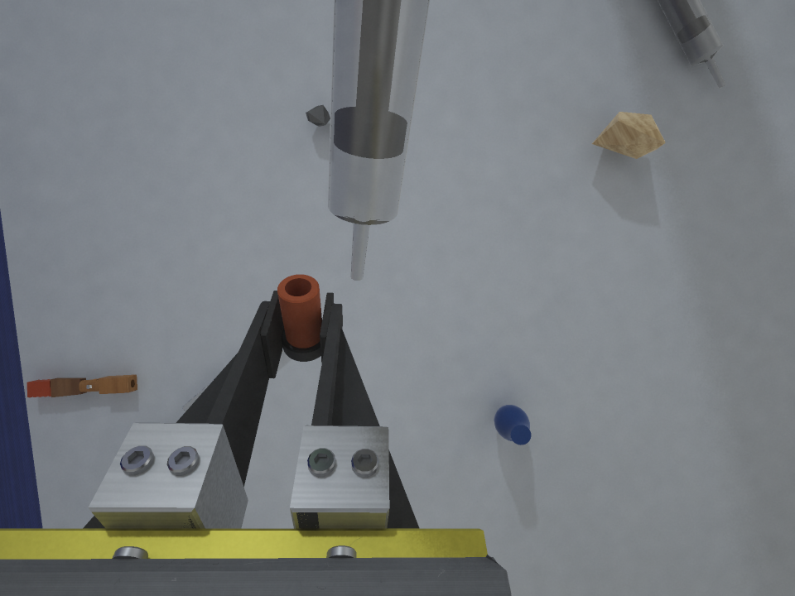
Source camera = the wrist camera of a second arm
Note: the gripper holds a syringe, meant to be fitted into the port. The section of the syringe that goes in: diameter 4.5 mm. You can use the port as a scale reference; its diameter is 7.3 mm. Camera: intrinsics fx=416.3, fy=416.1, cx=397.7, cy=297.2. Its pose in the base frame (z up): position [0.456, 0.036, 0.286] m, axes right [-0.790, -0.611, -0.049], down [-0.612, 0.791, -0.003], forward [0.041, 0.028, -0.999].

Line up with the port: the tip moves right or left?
Left

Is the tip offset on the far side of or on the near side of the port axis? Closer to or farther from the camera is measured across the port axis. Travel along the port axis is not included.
Far side

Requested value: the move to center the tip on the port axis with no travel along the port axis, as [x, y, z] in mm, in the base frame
[10.9, 11.7, 5.0]

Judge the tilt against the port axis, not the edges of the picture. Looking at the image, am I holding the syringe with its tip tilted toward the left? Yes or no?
Yes

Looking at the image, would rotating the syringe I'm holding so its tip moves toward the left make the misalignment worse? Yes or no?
Yes

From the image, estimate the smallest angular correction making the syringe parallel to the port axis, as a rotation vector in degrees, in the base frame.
[-7, -2, 2]

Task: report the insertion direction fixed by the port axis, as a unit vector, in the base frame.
[-0.34, 0.62, -0.71]

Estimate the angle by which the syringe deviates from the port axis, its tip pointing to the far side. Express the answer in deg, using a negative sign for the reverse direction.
-5

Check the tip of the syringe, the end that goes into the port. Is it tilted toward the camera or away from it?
Toward the camera
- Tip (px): [356, 276]
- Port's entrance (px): [298, 287]
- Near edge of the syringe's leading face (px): [357, 280]
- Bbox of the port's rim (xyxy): [284, 278, 311, 296]
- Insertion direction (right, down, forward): [-0.07, 0.70, 0.71]
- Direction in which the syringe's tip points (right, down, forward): [-0.14, 0.77, 0.63]

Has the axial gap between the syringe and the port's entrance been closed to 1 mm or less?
Yes
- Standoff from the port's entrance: 0.1 cm
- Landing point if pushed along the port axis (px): [356, 278]
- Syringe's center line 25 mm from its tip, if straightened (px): [357, 202]
